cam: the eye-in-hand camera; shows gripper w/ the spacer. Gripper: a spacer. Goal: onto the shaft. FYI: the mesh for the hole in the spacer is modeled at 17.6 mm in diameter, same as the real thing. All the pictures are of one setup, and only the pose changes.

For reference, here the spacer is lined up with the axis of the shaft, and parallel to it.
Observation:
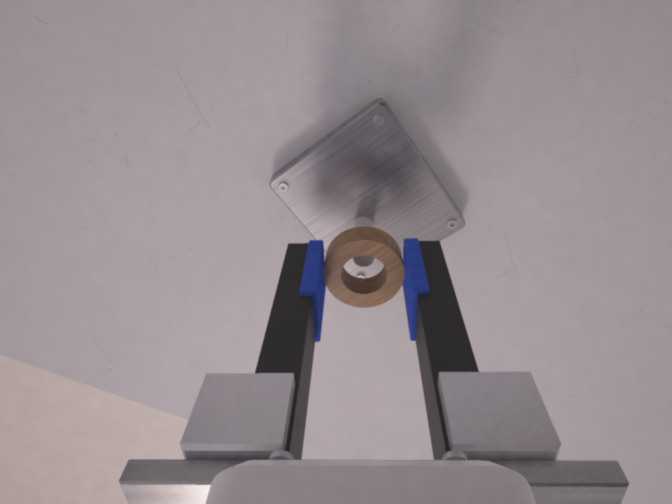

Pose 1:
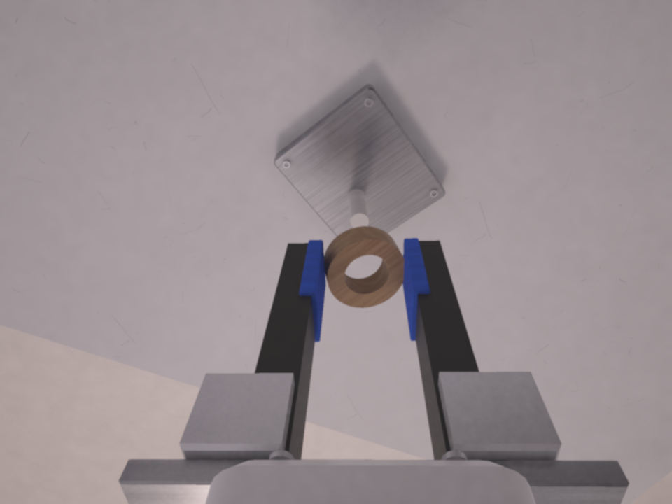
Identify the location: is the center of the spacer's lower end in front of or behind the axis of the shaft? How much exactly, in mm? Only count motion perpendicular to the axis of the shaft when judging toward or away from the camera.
in front, 2 mm
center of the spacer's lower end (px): (361, 260)
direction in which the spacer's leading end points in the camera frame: [-0.17, -0.48, 0.86]

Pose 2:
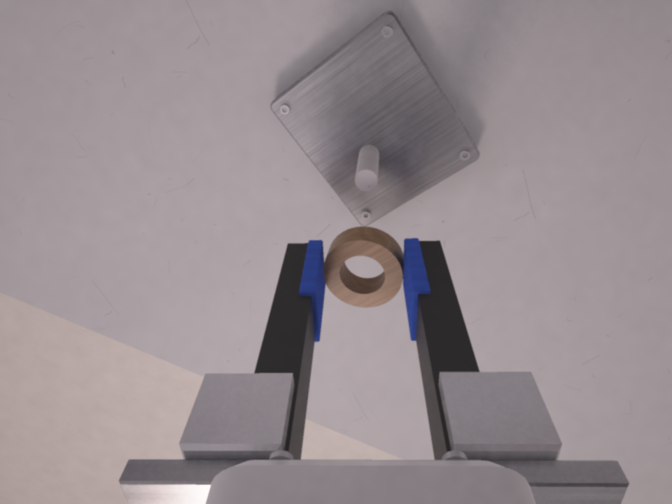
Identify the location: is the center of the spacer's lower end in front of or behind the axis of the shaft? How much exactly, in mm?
behind, 32 mm
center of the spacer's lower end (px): (365, 259)
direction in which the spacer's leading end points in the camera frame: [0.17, -0.50, 0.85]

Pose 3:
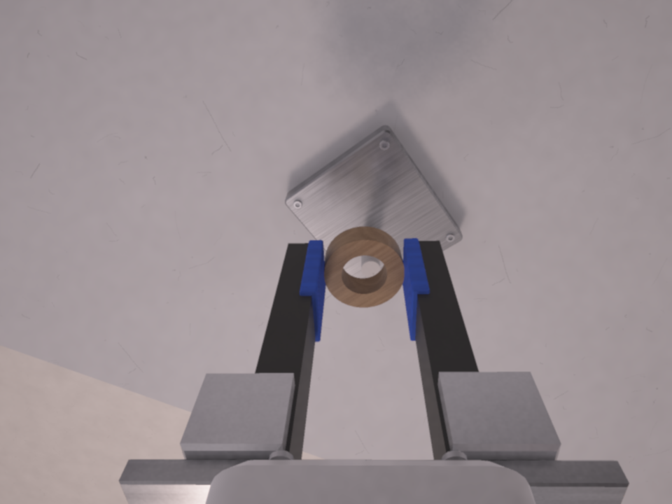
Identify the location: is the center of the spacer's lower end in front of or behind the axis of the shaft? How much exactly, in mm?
in front, 16 mm
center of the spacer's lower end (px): (363, 260)
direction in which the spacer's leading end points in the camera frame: [0.00, -0.50, 0.87]

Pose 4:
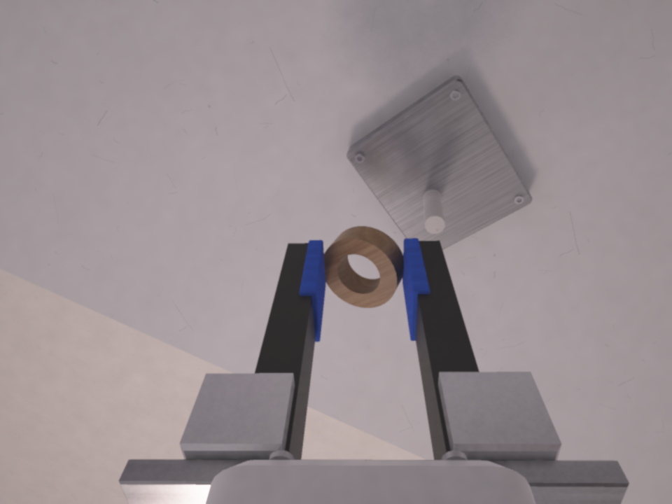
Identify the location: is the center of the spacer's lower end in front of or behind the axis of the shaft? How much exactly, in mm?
behind, 5 mm
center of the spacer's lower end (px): (368, 260)
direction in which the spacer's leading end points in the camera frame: [0.38, -0.47, 0.80]

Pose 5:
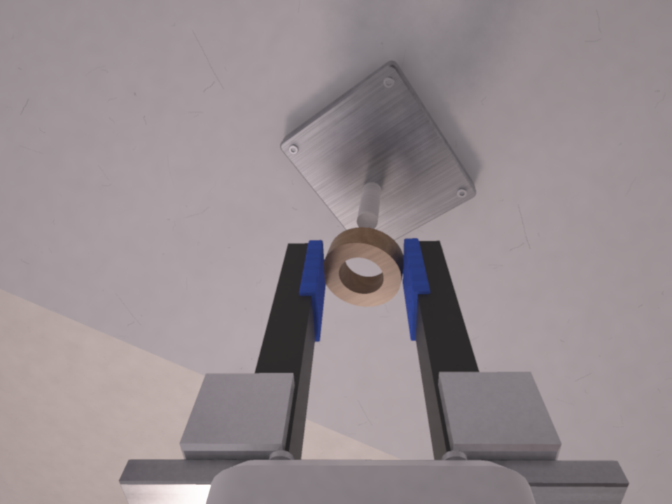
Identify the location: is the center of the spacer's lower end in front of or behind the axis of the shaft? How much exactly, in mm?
behind, 11 mm
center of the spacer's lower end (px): (366, 259)
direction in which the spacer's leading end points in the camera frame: [0.21, -0.56, 0.80]

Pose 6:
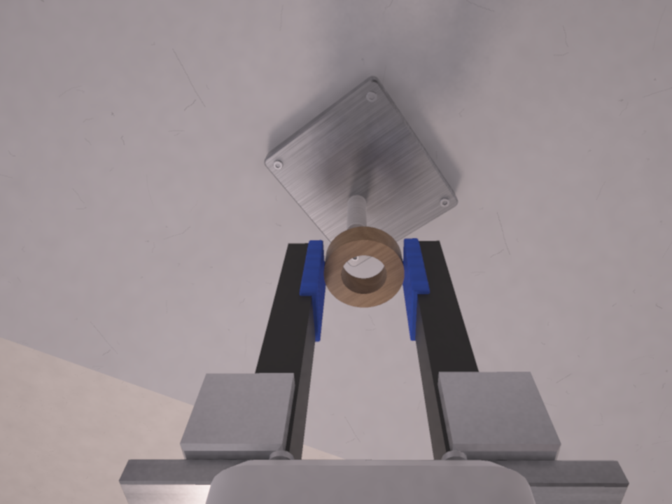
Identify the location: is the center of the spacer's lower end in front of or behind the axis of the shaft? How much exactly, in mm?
behind, 8 mm
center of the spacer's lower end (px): (363, 260)
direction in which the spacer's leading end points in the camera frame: [0.03, -0.50, 0.87]

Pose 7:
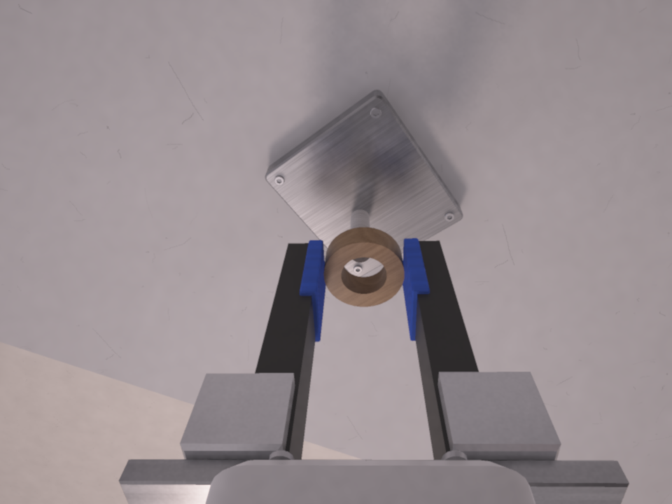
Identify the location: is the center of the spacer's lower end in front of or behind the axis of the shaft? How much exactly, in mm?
behind, 1 mm
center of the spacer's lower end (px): (363, 259)
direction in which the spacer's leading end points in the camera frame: [0.03, -0.55, 0.83]
